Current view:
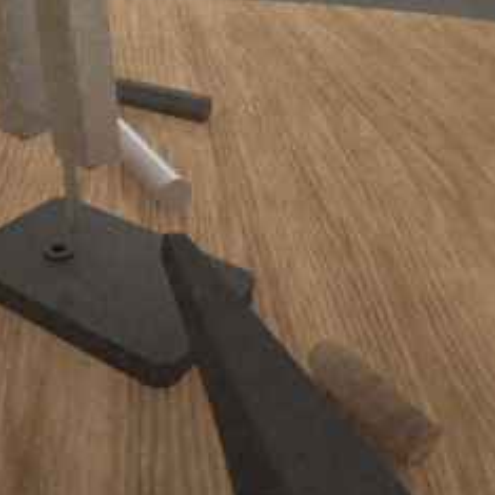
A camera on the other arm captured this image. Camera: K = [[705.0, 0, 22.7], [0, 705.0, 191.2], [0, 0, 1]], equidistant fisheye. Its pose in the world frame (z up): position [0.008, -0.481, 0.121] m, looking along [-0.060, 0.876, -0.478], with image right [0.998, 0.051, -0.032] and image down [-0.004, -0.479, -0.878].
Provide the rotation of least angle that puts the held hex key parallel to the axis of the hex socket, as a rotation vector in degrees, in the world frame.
[0, 6, 0]
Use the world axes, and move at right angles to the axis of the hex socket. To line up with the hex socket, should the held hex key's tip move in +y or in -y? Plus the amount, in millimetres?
+y, 2.8 mm
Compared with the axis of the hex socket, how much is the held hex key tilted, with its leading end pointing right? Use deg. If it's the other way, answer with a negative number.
6
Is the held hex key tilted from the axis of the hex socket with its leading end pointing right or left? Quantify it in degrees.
right, 6°
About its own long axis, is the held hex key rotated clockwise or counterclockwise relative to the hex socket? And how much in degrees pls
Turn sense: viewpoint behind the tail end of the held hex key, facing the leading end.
Unclear from this view: probably between 41° clockwise and 22° counterclockwise. I'd look again from closer, or from another side.
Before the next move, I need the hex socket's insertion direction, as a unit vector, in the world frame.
[0.00, 0.00, -1.00]
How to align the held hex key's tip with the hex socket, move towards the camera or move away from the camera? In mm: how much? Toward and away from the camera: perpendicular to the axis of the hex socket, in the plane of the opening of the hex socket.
away, 2.8 mm
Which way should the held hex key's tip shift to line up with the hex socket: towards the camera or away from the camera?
away
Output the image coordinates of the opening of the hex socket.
[58, 247]
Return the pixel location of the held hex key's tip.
[77, 231]
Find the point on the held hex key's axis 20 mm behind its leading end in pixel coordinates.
[69, 167]
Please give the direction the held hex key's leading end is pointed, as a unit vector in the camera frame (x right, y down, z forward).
[0.14, 0.87, 0.47]
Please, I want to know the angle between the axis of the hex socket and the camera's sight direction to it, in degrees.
57°
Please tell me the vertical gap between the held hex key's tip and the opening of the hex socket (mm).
7.3 mm
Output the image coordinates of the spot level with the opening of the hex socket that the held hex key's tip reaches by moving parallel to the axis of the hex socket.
[76, 253]
